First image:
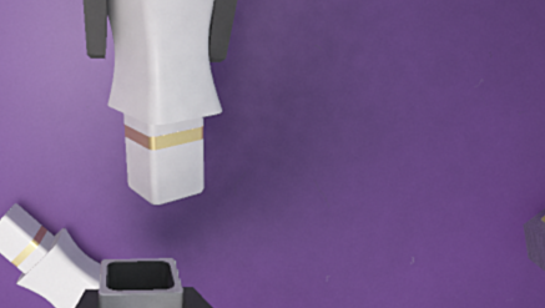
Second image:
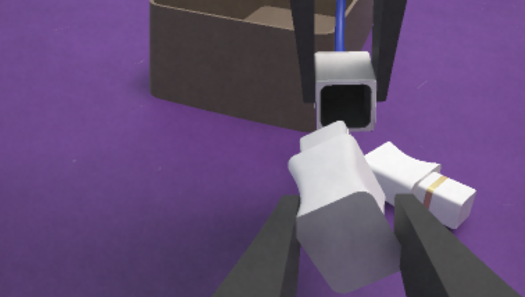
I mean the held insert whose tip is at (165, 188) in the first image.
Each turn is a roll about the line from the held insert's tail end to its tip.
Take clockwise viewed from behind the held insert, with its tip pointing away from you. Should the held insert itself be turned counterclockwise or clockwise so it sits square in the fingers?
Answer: Clockwise

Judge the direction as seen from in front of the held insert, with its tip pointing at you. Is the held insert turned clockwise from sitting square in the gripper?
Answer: Yes
